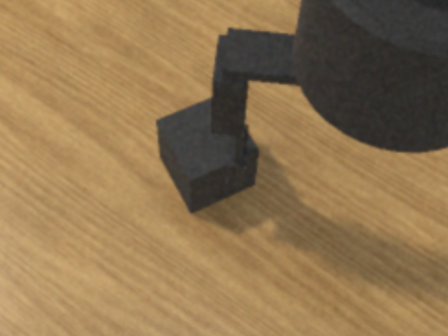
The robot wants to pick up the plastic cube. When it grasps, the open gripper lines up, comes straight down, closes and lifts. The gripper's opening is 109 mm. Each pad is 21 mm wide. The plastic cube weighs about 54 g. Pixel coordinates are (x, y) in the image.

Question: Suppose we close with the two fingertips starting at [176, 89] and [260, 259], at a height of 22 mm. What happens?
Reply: It's held firmly, and lifts cleanly.
